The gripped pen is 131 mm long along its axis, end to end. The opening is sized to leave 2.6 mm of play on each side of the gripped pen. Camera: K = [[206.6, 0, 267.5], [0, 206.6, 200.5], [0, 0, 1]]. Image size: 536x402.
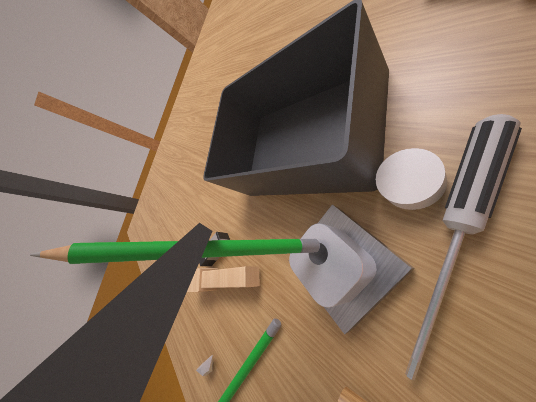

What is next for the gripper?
Swing the gripped pen's rear end 8 deg up in the image and 24 deg towards the camera, pivoting on its leading end. Shift the gripped pen 4.9 mm down in the image. Then slide it straight in.
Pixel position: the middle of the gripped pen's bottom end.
(316, 245)
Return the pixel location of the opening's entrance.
(317, 253)
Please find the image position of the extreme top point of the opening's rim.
(318, 242)
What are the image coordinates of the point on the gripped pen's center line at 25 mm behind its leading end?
(280, 246)
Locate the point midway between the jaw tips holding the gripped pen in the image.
(193, 244)
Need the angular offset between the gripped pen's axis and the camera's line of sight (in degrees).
55
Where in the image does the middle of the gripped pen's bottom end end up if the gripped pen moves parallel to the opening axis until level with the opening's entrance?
(319, 245)
